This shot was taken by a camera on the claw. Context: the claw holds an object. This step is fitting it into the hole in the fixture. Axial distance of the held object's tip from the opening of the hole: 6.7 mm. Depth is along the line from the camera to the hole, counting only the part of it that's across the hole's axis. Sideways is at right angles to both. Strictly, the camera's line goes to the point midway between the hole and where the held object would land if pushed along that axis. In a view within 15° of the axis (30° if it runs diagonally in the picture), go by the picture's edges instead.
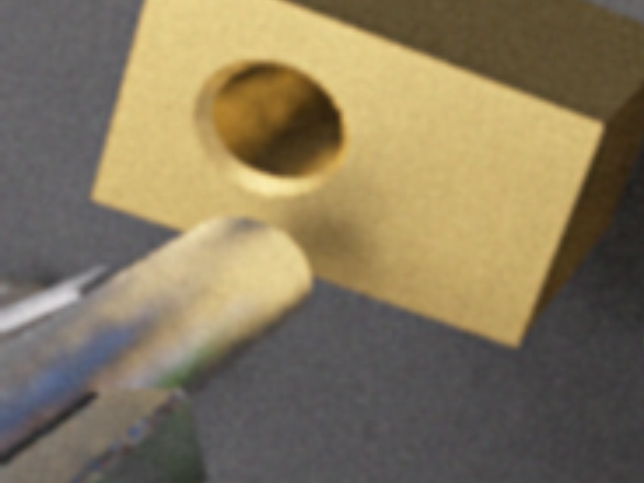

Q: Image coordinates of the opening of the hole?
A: x=271, y=128
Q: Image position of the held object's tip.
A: x=258, y=266
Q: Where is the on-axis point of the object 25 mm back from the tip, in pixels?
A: x=59, y=404
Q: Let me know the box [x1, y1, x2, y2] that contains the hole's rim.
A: [204, 68, 337, 185]
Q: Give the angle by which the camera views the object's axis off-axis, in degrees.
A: 46°
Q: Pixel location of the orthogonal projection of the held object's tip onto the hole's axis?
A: x=231, y=153
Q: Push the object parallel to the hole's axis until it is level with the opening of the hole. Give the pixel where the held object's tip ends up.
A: x=296, y=236
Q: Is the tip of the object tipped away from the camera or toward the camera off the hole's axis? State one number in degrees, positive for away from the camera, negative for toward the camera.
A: -1
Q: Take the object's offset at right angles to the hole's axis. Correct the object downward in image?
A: No
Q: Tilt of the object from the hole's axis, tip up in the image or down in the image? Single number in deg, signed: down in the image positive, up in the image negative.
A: 3
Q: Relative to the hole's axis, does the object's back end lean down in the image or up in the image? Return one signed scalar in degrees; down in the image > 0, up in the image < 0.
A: -3
